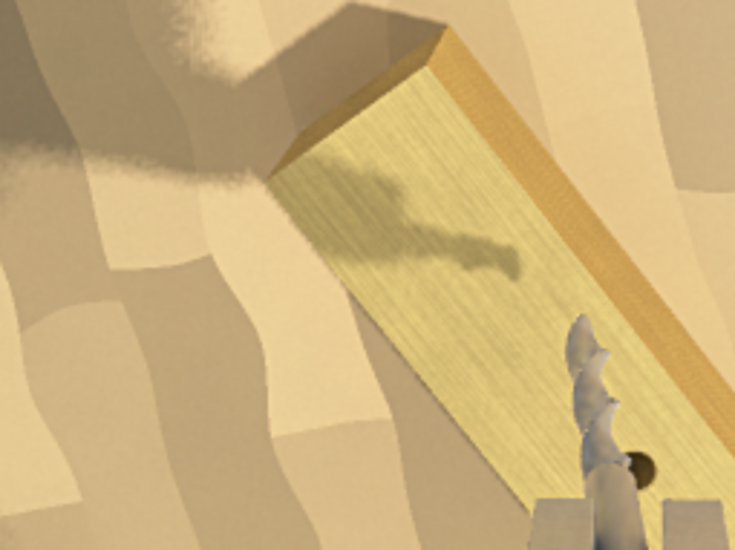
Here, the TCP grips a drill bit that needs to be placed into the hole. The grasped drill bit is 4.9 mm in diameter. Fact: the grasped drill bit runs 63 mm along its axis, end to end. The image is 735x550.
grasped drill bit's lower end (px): (583,333)
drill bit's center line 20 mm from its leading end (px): (597,413)
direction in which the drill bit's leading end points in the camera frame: [-0.10, -0.25, 0.96]
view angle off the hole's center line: 27 degrees
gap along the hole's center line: 0.0163 m
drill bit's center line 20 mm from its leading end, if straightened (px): (573,409)
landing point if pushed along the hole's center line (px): (590,281)
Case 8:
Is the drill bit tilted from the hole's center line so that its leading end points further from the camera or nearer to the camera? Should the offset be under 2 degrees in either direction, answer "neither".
neither
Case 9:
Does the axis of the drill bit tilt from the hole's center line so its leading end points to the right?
no
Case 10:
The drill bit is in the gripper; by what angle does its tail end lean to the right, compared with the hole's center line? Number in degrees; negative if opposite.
+7
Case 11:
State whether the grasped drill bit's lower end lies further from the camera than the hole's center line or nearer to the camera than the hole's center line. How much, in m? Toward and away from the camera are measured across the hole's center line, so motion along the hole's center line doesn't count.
nearer, 0.0244 m
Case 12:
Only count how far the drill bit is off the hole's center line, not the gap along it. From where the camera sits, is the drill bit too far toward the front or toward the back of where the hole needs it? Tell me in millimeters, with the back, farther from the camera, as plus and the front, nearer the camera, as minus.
-24.4 mm
